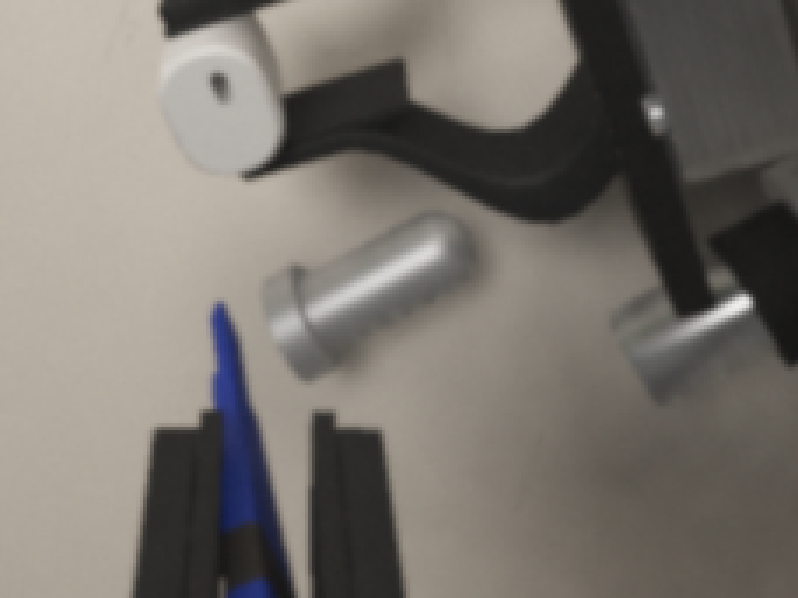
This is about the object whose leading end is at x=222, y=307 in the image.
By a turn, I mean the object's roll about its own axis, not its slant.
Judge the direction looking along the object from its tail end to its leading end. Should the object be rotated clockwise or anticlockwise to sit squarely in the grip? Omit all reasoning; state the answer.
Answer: Clockwise
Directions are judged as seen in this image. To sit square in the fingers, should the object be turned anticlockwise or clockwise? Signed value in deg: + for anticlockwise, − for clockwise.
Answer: -21
